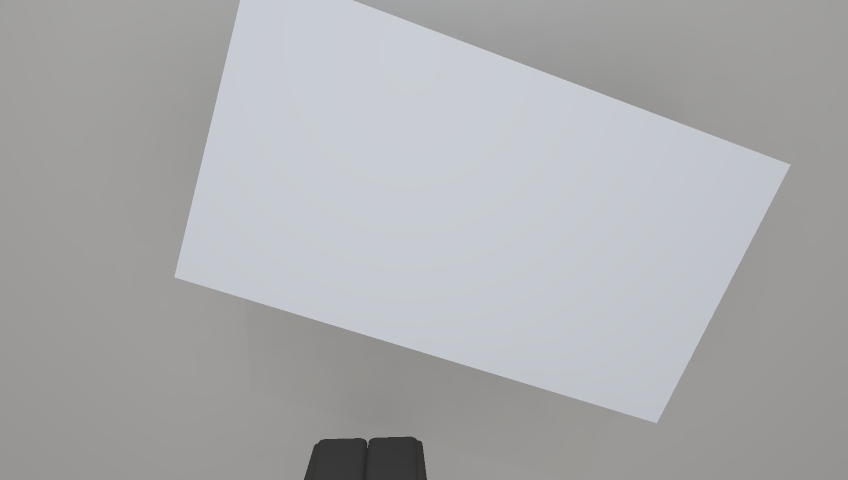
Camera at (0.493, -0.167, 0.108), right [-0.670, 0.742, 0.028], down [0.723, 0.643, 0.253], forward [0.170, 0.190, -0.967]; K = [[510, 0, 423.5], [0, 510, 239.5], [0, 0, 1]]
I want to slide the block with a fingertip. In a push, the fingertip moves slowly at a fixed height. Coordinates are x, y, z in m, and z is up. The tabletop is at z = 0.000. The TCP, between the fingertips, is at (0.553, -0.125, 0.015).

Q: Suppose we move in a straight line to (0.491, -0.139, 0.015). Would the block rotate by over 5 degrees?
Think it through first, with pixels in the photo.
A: The push goes from (369, 462) to (530, 201).
In the photo, it goes mostly up.
The center of mass is at (467, 202).
The push's line passes right of the center of mass.
Pushing up, right of the center of mass, turns it counterclockwise.
Answer: Yes.

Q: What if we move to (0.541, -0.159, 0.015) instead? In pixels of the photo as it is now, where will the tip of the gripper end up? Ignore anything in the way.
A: (274, 324)

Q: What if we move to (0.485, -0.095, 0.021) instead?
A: (723, 339)
